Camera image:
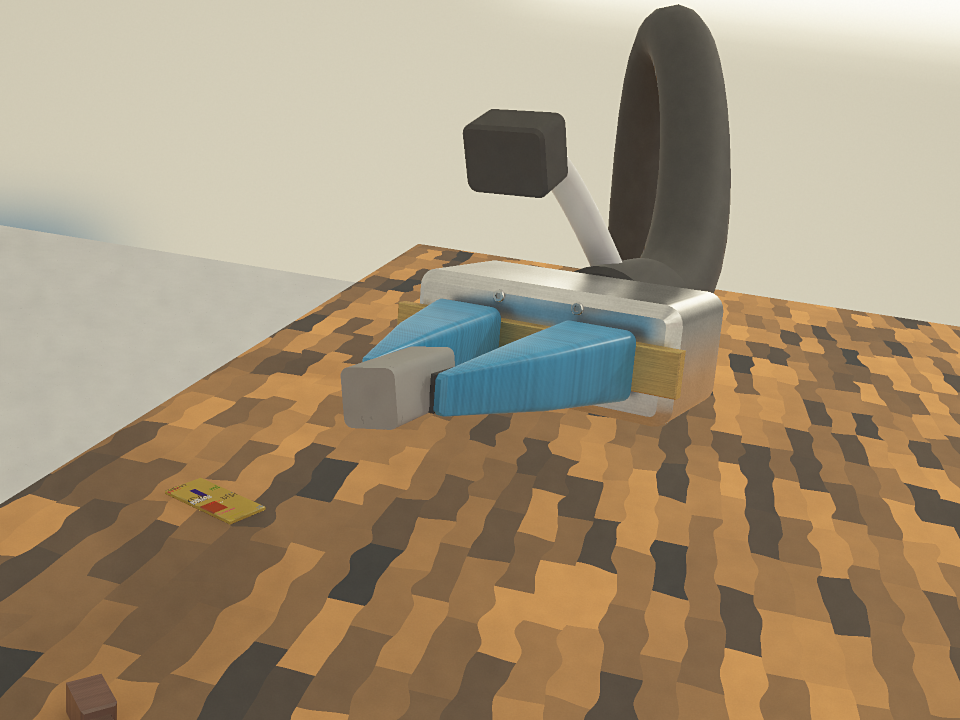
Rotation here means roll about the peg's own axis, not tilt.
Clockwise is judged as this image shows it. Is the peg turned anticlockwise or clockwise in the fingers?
anticlockwise

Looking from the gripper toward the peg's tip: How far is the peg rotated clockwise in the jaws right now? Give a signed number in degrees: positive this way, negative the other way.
9

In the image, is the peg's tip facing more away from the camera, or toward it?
toward
